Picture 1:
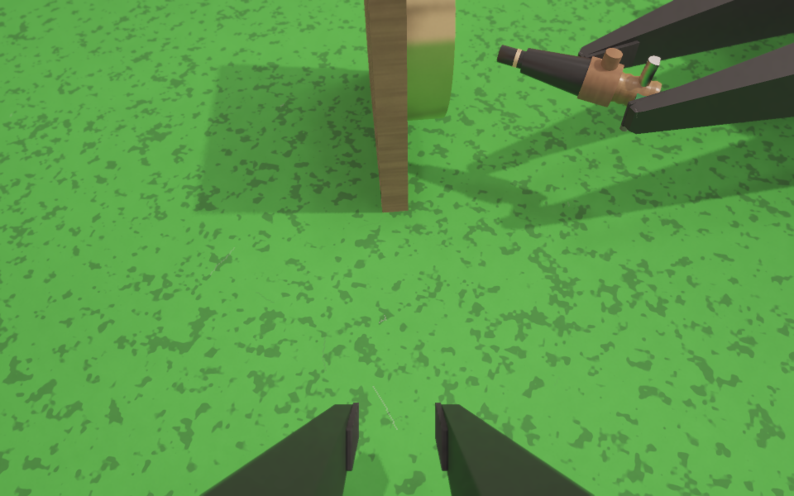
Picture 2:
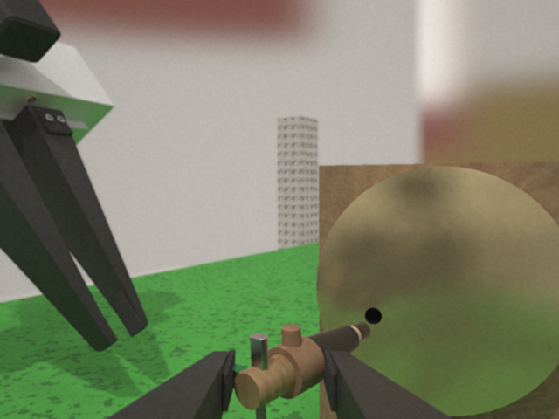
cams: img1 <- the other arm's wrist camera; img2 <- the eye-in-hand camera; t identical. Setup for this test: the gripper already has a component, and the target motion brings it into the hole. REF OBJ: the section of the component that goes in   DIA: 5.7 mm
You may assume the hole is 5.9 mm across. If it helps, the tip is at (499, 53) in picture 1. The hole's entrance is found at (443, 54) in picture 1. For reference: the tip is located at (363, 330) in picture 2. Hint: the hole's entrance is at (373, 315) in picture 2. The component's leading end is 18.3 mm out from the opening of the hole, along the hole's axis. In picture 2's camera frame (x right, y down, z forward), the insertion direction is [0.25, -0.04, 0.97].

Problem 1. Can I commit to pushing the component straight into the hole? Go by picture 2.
Not yet. Tilt the component's rear end 27 deg to the right and 5 deg toward the top of the picture, pivoting on its tip. Move the component 0.002 m to the right. Then slide it straight in.
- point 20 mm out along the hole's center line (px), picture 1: (503, 49)
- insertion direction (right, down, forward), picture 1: [-1.00, 0.08, -0.04]
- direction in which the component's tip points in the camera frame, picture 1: [-0.92, -0.34, 0.18]
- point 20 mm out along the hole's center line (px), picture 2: (368, 331)
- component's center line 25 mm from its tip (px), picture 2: (313, 356)
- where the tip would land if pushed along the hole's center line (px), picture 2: (368, 315)
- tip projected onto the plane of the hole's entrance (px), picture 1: (443, 57)
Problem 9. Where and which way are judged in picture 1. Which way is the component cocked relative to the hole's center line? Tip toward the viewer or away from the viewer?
away
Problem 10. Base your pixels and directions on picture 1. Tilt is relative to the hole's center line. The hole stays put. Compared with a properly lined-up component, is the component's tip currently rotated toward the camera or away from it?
The tip is rotated 21° away from the camera.
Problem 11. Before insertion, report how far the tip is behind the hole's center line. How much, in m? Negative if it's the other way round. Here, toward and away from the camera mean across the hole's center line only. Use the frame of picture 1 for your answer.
-0.001
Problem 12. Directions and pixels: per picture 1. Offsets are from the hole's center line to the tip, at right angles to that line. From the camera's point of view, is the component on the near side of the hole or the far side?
The near side.
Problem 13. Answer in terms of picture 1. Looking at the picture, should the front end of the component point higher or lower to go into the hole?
lower
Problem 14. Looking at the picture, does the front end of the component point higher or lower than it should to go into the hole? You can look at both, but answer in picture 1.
higher
